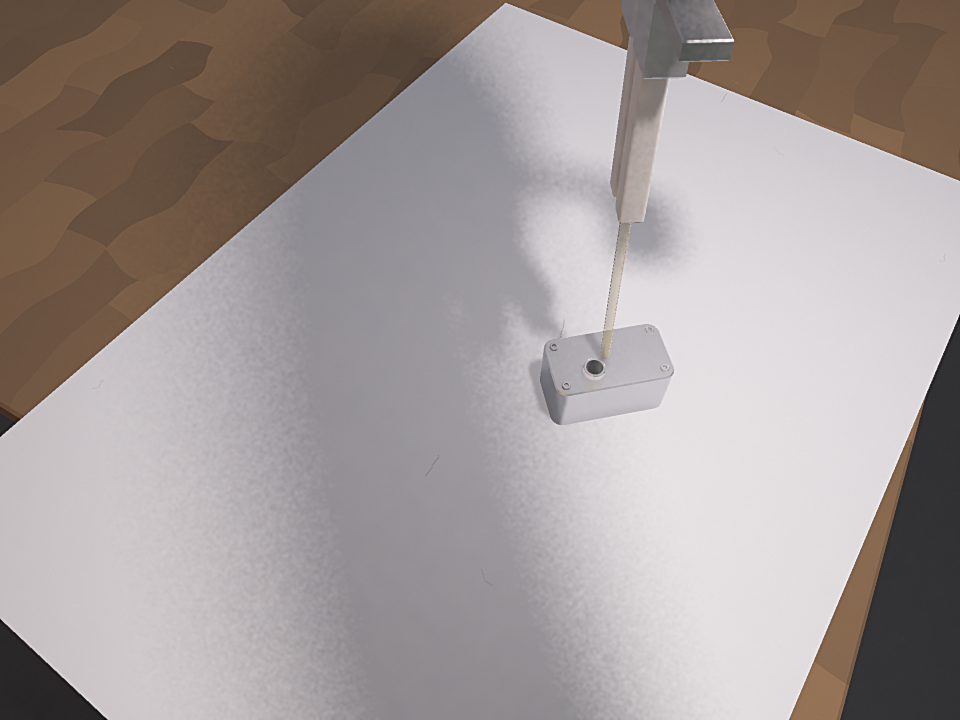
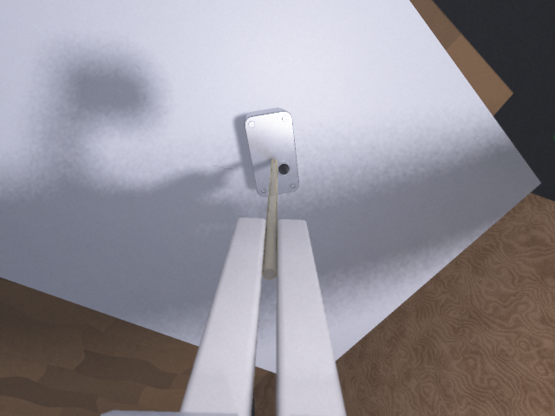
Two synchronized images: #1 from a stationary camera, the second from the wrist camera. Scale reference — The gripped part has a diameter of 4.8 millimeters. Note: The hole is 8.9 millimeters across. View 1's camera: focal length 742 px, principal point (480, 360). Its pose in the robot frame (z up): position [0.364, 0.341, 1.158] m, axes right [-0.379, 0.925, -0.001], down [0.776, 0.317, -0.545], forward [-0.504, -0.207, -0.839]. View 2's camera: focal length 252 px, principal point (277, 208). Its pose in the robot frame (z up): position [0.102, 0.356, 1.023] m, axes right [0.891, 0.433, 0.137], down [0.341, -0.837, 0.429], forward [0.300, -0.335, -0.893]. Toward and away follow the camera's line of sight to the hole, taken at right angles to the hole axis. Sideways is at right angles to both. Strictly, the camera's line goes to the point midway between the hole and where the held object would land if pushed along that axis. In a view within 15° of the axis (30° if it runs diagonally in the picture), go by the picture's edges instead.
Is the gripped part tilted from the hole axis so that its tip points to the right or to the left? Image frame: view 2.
Right
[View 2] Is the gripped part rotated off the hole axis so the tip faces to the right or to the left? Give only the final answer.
Right
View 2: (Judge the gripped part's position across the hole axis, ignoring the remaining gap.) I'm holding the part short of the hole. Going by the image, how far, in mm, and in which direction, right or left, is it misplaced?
4.0 mm, left
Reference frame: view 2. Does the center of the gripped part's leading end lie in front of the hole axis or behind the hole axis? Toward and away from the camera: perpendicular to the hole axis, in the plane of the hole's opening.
In front
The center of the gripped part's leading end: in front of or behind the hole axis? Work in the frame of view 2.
In front
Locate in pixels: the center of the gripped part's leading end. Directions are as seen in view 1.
(604, 353)
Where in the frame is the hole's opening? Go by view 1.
(594, 367)
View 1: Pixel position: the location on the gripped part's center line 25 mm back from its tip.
(609, 320)
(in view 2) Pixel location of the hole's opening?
(283, 169)
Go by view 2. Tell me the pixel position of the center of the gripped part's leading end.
(274, 161)
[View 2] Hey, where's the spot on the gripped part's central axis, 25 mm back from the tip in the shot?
(273, 172)
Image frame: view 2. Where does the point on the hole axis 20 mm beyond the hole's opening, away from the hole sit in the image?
(288, 177)
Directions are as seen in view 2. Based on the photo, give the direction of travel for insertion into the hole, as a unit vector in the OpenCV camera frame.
[-0.14, -0.43, 0.89]
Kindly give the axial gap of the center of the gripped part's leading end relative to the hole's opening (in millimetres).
0.4
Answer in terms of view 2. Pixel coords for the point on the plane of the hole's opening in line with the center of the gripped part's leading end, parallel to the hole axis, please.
(274, 161)
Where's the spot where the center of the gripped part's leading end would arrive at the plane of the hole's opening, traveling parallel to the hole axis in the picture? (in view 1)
(604, 354)
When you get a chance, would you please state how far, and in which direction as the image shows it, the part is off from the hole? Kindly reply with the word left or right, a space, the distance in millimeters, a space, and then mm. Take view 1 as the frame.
right 3.2 mm
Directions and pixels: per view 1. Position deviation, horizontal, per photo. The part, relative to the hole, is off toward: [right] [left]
Right
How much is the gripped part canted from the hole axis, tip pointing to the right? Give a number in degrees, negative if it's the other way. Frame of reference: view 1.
+3
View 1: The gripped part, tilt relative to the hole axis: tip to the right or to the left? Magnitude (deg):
3° right
